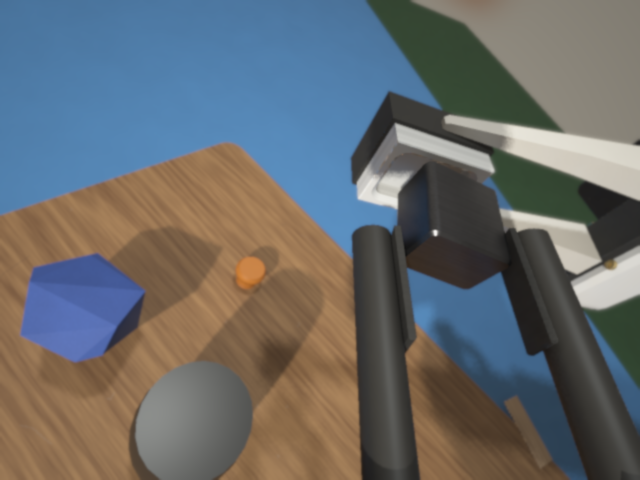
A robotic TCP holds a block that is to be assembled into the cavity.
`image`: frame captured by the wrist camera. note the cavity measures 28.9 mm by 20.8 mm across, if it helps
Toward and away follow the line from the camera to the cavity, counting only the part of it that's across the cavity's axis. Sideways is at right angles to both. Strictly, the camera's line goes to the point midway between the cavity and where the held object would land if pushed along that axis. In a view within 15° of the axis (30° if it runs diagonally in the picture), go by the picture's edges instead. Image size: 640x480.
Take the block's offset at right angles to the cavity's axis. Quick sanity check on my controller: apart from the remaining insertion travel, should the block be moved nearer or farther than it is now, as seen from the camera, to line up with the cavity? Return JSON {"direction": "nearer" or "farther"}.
{"direction": "farther"}
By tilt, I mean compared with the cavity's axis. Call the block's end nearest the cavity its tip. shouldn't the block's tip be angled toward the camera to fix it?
yes
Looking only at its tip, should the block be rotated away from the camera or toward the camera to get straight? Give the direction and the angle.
Toward the camera, 5.4°
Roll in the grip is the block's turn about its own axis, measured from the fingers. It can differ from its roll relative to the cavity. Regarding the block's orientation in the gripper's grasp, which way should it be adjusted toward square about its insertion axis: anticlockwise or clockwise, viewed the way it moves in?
Anticlockwise
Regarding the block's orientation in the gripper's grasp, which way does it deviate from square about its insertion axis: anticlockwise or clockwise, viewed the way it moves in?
Clockwise
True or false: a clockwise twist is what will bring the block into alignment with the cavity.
False
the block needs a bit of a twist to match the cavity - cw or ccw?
ccw
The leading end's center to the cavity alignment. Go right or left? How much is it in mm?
6.6 mm left
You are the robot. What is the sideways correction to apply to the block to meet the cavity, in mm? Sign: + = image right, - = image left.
-6.6 mm
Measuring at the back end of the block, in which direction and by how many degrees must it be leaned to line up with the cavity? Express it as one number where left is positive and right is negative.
-5.8°
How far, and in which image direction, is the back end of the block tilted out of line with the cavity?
5.8° to the left
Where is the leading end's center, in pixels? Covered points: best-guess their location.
(445, 192)
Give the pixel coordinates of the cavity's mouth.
(422, 186)
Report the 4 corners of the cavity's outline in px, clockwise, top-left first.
(402, 154), (476, 177), (439, 213), (372, 195)
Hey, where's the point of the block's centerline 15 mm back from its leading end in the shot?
(448, 227)
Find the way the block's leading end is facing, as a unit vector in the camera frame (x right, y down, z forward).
[0.15, -0.79, 0.60]
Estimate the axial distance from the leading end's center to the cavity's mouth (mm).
6.6
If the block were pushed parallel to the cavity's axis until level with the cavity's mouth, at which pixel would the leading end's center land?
(441, 178)
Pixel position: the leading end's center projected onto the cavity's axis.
(425, 201)
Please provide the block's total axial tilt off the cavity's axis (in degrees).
7.9
